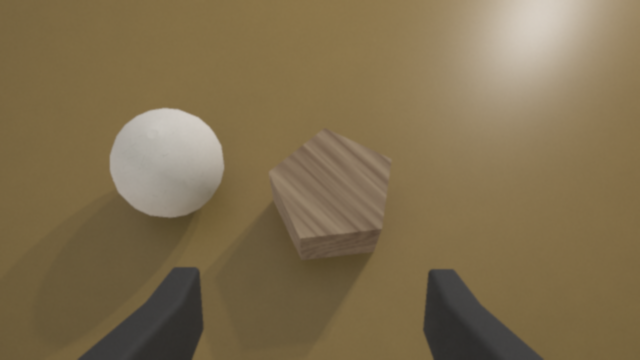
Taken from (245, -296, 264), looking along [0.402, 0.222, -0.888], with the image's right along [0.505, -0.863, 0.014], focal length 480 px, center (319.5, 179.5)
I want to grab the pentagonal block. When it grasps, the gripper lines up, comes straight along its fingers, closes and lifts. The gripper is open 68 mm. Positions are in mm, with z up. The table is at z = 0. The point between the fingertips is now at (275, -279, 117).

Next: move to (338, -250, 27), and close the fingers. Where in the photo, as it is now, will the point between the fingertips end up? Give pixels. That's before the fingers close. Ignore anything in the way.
(327, 210)

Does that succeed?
Yes

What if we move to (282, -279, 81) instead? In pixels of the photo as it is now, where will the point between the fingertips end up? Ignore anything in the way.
(324, 305)

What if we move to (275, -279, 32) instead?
(313, 344)
